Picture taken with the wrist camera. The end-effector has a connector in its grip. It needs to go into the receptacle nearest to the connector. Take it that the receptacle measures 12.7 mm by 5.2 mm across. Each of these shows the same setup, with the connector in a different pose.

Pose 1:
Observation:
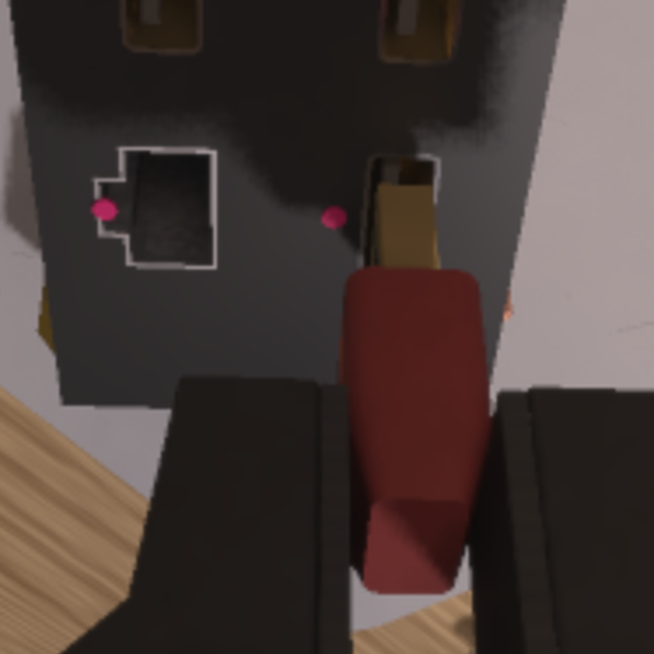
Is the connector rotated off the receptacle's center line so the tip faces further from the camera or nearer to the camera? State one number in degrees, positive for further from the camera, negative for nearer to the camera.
0

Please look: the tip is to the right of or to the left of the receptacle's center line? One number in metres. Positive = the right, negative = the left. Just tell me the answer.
0.0000

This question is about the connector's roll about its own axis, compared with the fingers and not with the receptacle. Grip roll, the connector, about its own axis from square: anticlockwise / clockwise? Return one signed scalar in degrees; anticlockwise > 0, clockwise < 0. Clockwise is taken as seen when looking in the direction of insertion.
0

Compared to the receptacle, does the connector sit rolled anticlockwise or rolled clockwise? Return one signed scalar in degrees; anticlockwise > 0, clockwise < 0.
0

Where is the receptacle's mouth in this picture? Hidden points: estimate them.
(398, 218)

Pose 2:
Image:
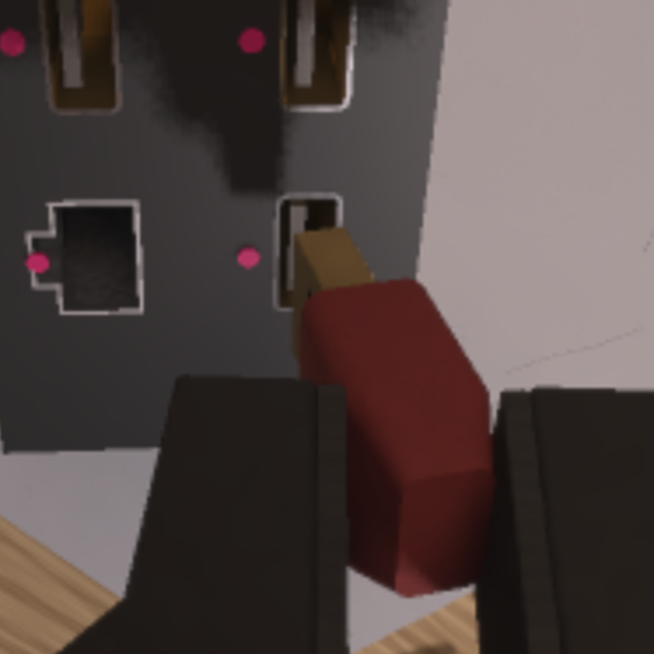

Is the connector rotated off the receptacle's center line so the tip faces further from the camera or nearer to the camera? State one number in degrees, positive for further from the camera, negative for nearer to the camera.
5

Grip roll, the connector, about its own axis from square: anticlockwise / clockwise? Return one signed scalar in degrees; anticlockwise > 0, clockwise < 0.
2

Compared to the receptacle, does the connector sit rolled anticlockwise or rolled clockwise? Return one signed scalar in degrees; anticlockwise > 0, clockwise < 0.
0

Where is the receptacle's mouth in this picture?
(307, 254)

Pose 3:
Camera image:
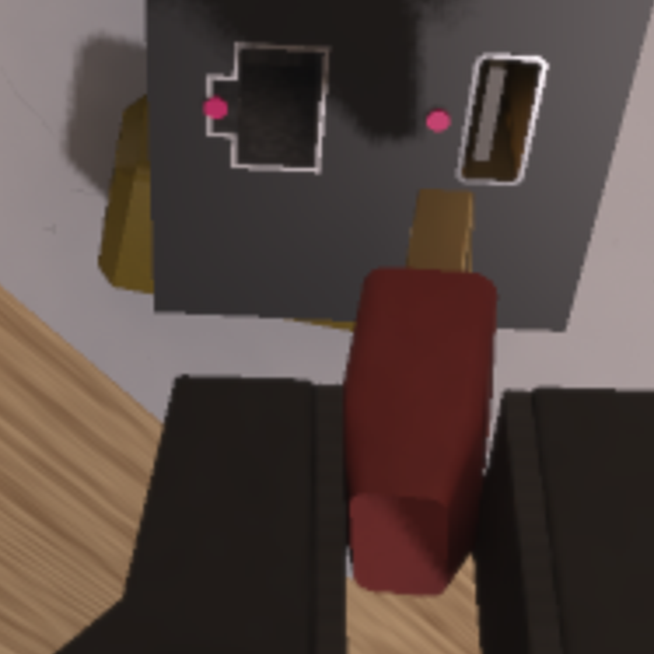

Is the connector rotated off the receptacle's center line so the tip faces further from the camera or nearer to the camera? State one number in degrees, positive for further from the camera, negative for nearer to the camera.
2

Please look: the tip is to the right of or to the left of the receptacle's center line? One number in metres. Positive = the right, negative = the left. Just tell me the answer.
-0.0056

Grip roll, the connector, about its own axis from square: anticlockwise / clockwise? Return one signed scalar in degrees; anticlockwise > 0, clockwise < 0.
6

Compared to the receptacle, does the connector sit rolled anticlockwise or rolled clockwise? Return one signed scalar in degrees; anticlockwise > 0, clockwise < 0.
7

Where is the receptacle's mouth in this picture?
(500, 122)
